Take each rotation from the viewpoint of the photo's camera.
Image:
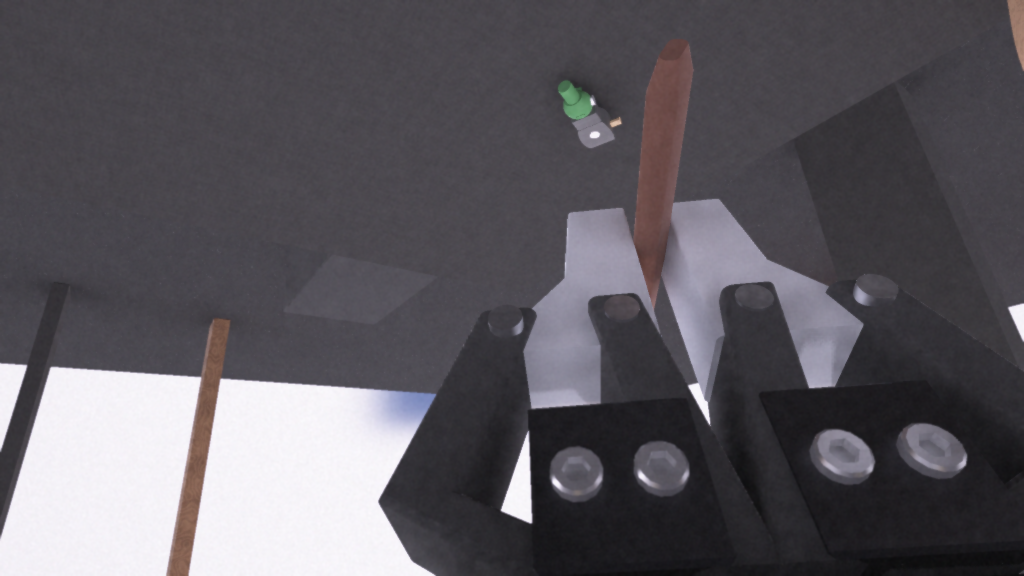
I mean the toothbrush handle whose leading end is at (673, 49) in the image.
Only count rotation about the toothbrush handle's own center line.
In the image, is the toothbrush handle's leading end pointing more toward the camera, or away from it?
Toward
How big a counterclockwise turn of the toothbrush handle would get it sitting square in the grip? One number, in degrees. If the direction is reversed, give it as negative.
+29
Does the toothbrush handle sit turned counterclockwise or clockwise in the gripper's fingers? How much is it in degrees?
29 degrees clockwise
